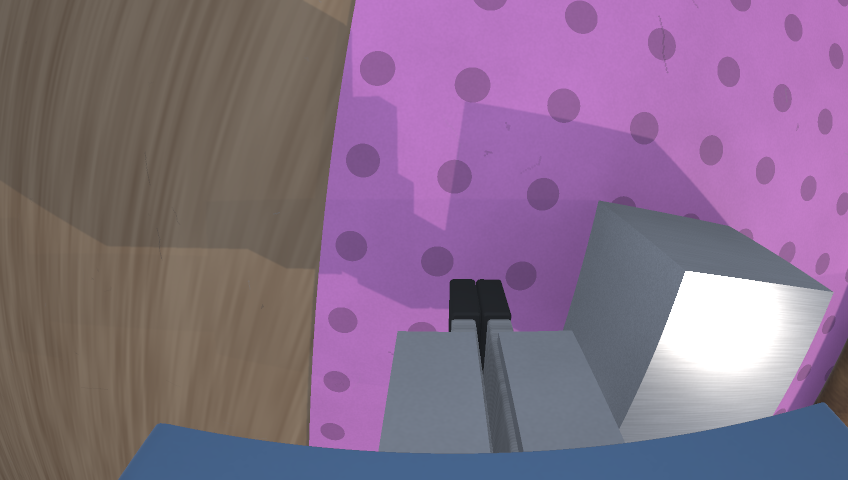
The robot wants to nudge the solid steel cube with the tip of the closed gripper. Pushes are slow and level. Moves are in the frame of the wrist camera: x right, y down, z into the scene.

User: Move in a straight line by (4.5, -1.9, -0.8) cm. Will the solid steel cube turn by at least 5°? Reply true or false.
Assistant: true
